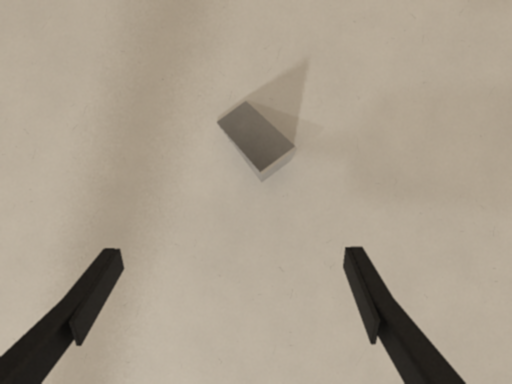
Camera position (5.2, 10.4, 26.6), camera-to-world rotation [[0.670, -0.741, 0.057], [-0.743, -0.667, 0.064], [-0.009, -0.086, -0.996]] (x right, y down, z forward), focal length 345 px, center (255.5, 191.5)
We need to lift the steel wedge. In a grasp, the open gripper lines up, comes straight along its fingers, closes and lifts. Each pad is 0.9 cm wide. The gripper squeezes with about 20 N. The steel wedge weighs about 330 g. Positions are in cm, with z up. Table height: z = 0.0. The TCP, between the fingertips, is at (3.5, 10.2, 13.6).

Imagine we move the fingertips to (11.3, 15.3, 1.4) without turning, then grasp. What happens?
It slips out of the fingers as they lift.

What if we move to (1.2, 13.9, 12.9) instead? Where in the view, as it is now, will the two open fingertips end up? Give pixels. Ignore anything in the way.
(23, 238) and (231, 237)

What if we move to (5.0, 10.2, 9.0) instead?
(177, 227) and (340, 226)

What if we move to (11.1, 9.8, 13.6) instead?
(266, 118) and (481, 116)
